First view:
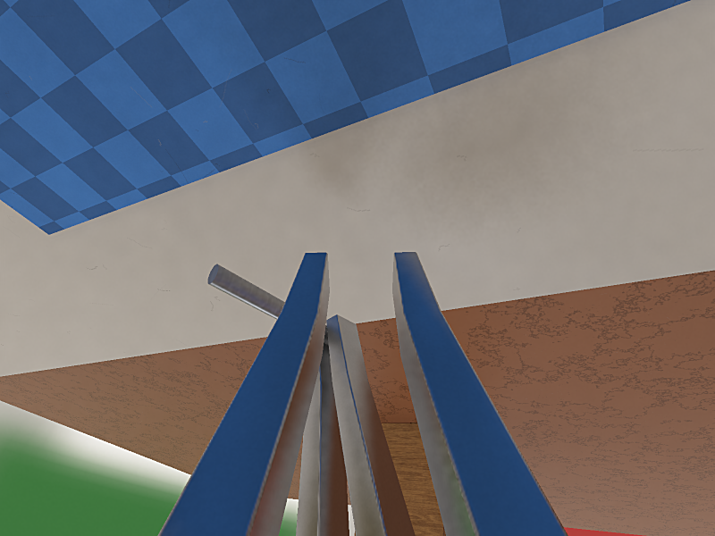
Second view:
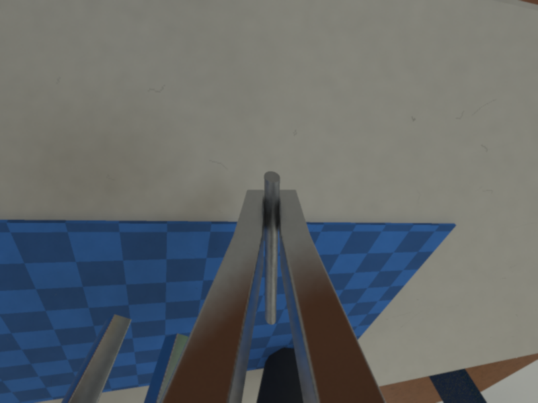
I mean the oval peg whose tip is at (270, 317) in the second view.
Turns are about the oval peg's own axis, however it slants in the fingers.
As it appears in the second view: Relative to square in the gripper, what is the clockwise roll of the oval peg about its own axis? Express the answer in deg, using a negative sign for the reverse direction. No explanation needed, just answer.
-13
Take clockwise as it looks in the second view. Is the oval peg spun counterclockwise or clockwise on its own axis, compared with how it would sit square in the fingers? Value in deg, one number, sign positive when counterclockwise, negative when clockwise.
+13
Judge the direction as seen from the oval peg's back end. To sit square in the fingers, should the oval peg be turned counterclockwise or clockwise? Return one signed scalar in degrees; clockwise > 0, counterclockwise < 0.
+13
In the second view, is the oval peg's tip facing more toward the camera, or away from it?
away
